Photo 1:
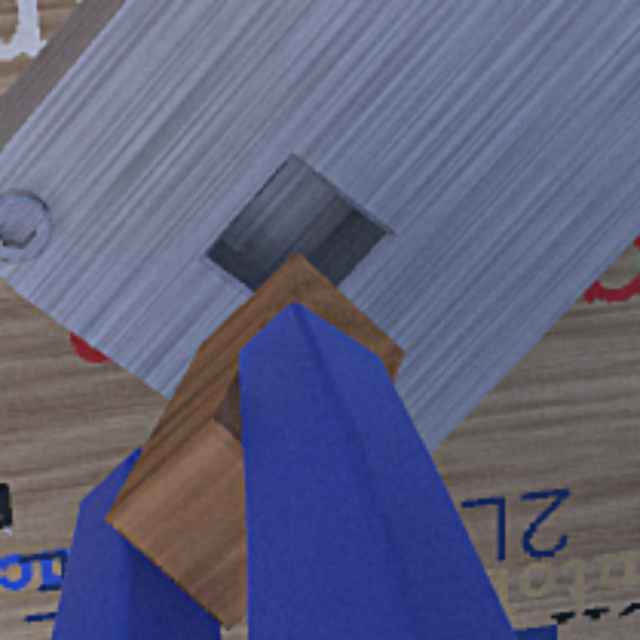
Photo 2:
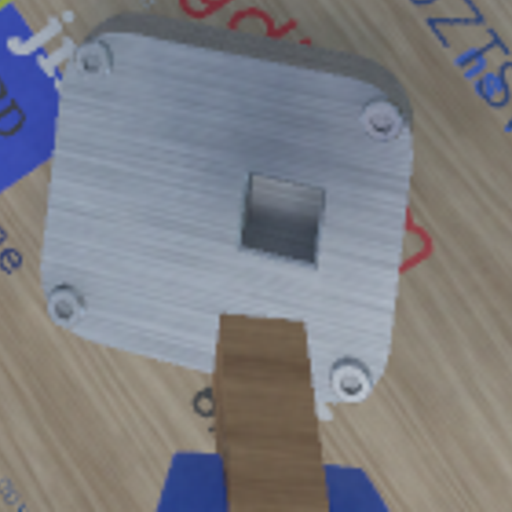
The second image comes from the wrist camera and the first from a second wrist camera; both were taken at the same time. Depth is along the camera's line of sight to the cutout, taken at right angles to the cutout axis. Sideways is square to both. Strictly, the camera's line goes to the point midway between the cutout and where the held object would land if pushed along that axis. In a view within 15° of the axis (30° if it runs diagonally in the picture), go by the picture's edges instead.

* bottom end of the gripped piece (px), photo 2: [257, 345]
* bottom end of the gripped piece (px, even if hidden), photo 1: [303, 344]
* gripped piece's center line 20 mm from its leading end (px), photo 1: [253, 455]
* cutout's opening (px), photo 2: [280, 220]
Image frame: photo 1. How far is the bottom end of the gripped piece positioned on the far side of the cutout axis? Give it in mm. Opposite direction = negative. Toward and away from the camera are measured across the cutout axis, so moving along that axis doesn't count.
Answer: -5.1
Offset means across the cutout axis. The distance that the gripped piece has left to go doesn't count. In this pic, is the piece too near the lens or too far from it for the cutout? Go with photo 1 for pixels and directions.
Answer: Too near
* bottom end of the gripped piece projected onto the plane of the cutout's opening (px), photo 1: [249, 216]
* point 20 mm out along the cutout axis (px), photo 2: [265, 280]
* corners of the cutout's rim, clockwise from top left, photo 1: [292, 161], [388, 235], [302, 330], [206, 259]
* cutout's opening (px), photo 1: [297, 247]
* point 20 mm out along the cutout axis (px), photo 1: [340, 339]
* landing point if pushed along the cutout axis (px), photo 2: [278, 255]
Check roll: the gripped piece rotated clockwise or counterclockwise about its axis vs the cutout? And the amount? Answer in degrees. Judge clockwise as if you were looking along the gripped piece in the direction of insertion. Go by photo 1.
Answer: 0°
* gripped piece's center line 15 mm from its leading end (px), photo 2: [265, 440]
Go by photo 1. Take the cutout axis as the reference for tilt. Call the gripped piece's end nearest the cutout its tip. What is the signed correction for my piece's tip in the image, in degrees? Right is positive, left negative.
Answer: -20°
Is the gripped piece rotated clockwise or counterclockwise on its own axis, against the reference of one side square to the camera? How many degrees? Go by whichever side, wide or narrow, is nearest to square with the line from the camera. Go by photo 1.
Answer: 20° clockwise
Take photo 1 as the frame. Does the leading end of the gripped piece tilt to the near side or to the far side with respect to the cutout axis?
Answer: far side
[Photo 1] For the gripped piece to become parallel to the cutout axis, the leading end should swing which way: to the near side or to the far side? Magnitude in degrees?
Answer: 10° to the near side
